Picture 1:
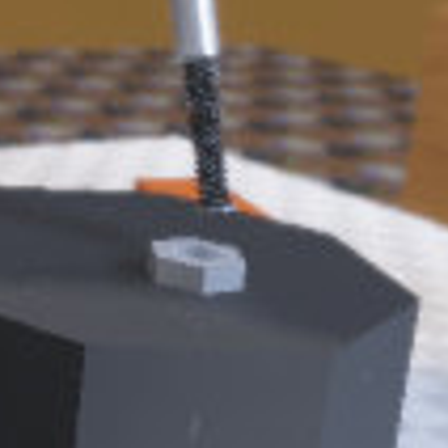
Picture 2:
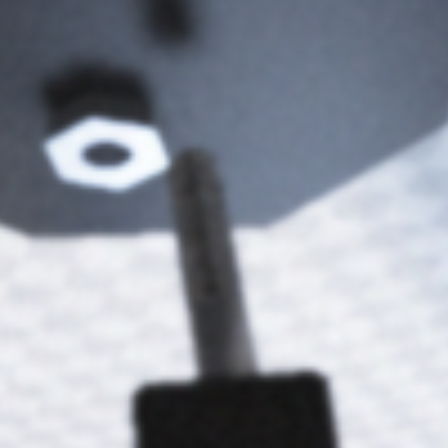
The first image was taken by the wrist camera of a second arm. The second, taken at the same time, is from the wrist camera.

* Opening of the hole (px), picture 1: (197, 252)
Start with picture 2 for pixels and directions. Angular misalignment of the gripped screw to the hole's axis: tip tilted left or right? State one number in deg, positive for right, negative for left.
-4
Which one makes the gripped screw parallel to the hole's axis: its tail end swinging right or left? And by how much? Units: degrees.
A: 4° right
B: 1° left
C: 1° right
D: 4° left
D
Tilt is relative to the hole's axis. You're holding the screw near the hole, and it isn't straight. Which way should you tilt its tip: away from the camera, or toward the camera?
toward
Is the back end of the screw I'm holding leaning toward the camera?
Yes.
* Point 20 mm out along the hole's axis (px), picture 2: (104, 318)
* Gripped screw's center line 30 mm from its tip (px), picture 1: (191, 3)
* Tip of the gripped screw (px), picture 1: (215, 210)
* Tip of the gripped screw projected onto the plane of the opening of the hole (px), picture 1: (212, 235)
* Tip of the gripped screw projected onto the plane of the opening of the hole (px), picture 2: (190, 138)
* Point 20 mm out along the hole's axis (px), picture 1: (215, 110)
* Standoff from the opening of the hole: 4 mm
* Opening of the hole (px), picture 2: (106, 155)
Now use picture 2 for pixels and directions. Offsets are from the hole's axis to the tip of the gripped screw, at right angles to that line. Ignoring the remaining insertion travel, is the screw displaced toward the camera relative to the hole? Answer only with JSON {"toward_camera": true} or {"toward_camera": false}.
{"toward_camera": true}
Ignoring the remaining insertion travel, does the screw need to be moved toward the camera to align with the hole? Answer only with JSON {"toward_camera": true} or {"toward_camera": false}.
{"toward_camera": false}
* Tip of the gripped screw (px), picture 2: (191, 168)
